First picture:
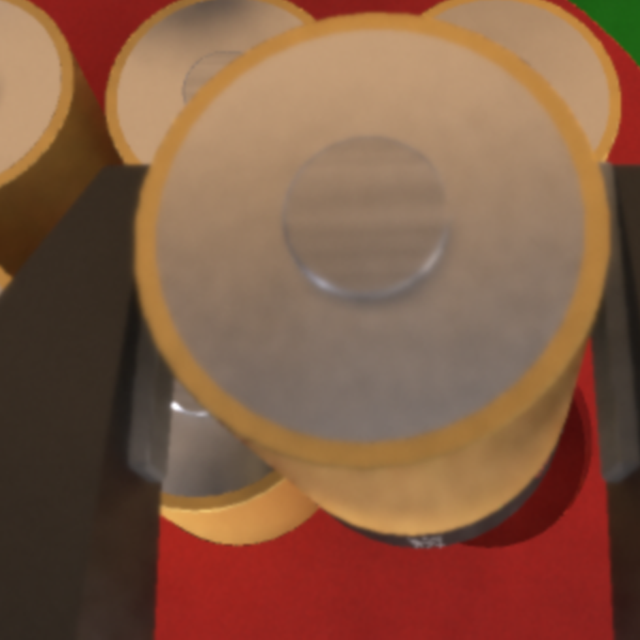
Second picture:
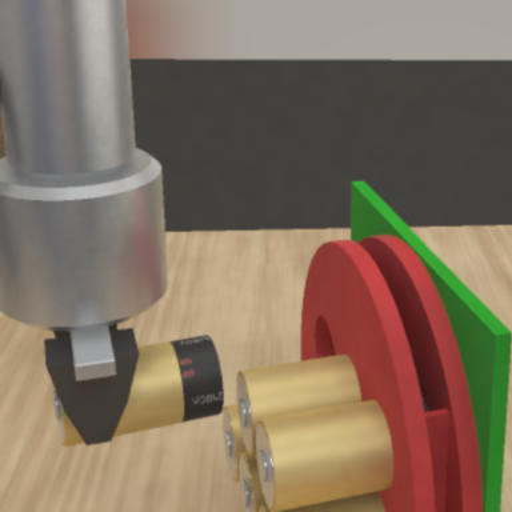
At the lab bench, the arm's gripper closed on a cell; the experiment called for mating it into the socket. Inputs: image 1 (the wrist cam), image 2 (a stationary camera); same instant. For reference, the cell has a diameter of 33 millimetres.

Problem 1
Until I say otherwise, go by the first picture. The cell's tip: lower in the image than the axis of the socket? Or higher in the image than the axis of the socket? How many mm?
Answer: lower, 4.1 mm
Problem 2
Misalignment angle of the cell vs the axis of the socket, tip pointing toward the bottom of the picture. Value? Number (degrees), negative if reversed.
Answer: 0
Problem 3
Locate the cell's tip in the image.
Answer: (419, 394)
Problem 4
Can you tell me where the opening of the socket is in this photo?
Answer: (484, 431)
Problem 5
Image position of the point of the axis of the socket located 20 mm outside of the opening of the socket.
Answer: (495, 407)
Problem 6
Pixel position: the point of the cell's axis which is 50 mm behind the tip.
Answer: (381, 266)
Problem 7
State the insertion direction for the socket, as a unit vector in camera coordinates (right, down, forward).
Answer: [0.00, 0.45, 0.89]
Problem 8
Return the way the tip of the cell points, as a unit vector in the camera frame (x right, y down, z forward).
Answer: [0.09, 0.45, 0.89]
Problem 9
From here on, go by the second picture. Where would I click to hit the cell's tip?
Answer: (213, 374)
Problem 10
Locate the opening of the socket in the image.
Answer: (324, 353)
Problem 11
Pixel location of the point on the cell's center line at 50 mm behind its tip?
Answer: (87, 398)
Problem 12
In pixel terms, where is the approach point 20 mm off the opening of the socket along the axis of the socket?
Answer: (280, 359)
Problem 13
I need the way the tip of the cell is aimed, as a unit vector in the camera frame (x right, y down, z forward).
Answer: [0.90, -0.12, 0.42]
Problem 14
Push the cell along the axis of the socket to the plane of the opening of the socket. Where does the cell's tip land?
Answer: (332, 356)
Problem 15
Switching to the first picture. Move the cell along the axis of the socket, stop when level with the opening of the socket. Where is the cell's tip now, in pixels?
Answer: (410, 459)
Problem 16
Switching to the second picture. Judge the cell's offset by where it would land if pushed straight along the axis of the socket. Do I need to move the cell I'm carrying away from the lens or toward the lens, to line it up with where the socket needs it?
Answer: I need to move it away from the lens.
